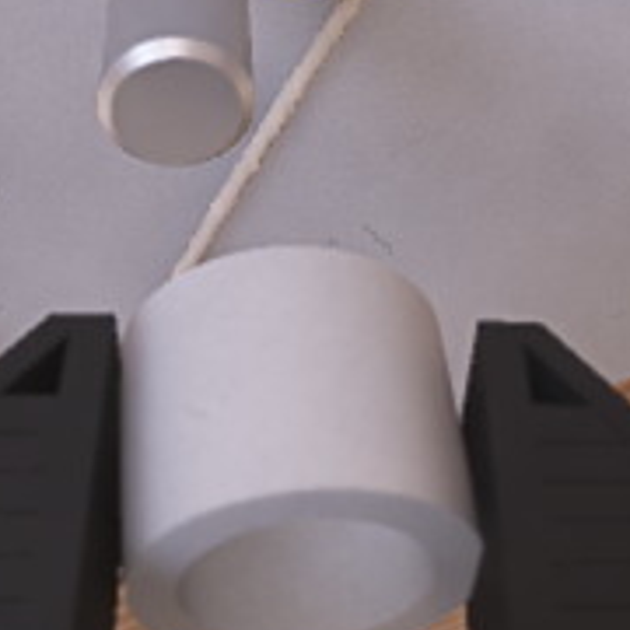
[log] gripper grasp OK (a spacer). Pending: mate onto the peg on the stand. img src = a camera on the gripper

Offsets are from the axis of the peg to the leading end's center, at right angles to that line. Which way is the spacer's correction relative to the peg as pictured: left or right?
Left
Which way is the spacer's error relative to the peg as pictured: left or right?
Right
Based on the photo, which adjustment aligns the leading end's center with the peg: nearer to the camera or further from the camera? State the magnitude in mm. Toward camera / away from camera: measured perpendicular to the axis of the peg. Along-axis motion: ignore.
Nearer, 7.1 mm
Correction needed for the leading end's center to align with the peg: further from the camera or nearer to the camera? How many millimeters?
Nearer, 7.1 mm
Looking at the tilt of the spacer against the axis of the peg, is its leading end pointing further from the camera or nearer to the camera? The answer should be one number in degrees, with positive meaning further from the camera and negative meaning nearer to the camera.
-5
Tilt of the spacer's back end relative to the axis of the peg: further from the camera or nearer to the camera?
Further
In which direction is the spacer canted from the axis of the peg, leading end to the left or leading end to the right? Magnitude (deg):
Left, 1 degree
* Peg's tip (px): [176, 112]
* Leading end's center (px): [280, 354]
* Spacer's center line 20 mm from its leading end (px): [305, 579]
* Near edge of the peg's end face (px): [173, 56]
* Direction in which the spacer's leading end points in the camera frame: [-0.13, -0.80, 0.59]
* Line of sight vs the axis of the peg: 36 degrees
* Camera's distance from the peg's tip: 11.4 cm
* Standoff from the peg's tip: 22.9 mm
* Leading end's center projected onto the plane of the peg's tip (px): [265, 172]
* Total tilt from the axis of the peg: 5 degrees
